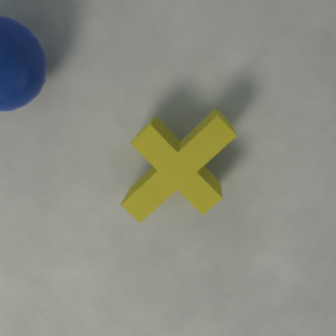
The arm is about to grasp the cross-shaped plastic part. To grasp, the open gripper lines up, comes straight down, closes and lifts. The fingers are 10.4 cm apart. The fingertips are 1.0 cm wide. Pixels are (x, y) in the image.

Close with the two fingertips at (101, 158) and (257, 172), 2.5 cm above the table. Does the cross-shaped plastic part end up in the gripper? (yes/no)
yes
